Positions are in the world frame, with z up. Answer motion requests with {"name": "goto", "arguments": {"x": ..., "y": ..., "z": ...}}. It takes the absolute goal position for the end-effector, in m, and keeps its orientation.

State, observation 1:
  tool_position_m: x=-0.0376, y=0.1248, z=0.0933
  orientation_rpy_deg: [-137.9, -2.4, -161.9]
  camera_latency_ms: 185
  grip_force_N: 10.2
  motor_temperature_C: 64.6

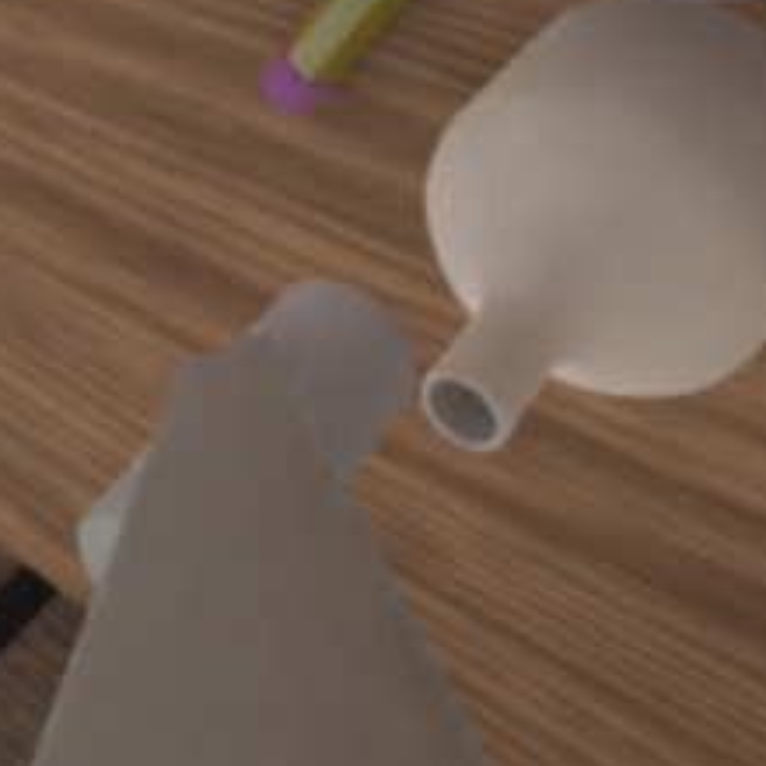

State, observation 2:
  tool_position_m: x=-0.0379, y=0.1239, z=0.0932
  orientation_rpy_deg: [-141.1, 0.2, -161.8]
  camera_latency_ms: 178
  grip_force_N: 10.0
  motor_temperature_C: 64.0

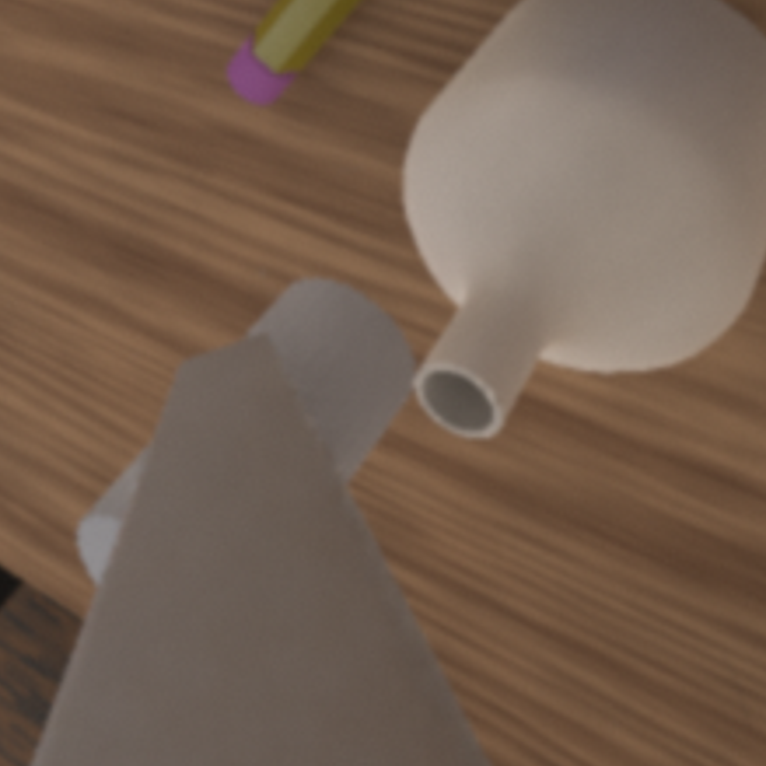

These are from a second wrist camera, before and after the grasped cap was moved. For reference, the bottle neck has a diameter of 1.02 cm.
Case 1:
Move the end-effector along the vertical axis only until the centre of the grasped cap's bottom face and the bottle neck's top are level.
{"name": "goto", "arguments": {"x": -0.0379, "y": 0.1239, "z": 0.0793}}
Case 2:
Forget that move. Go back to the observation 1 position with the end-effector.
{"name": "goto", "arguments": {"x": -0.0376, "y": 0.1248, "z": 0.0933}}
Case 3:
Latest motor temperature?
64.0 C
